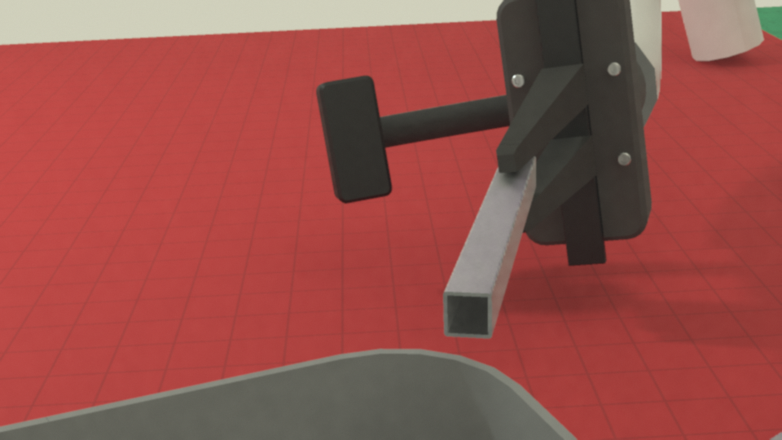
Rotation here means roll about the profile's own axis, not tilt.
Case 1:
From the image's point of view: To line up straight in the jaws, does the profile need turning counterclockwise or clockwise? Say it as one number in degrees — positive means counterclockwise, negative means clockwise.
8
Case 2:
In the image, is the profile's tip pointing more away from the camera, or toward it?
Toward
